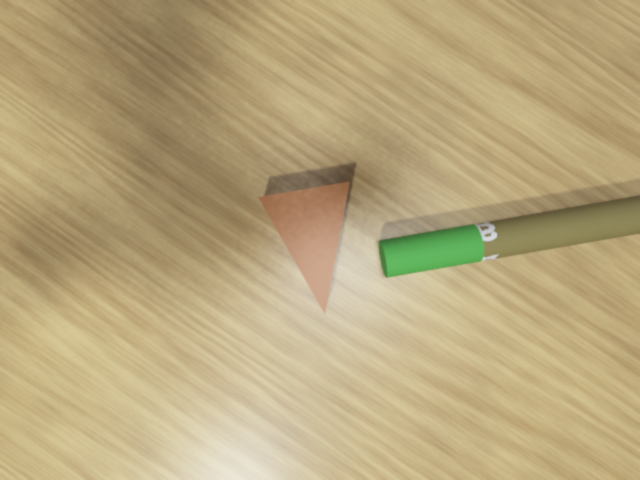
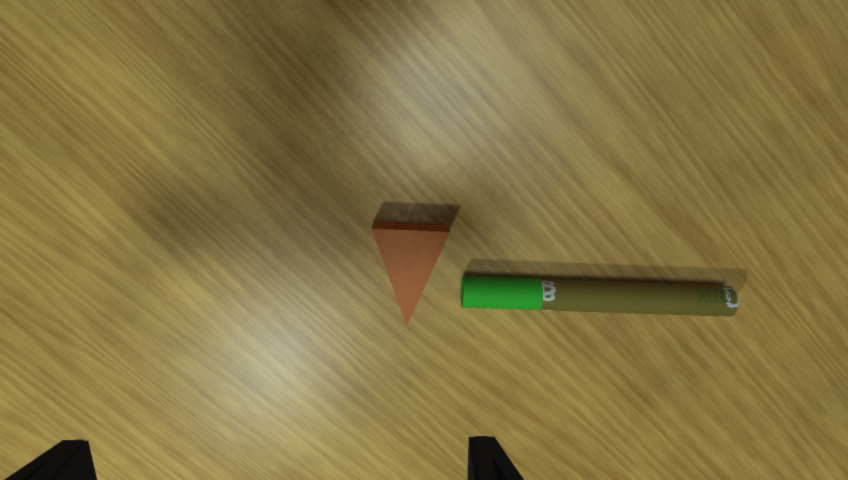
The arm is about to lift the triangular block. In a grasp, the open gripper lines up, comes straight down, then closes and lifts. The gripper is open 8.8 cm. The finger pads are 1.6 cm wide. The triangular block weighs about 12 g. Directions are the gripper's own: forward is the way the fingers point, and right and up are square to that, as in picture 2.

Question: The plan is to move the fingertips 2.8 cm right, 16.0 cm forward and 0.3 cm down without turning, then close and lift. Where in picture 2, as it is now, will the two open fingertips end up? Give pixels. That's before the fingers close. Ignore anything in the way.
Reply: (321, 250) and (496, 249)

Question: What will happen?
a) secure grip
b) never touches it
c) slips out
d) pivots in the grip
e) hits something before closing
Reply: a

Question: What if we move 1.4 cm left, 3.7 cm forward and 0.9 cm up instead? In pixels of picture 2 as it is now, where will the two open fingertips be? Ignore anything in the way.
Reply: (108, 356) and (410, 354)

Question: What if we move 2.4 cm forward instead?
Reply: (142, 406) and (460, 404)
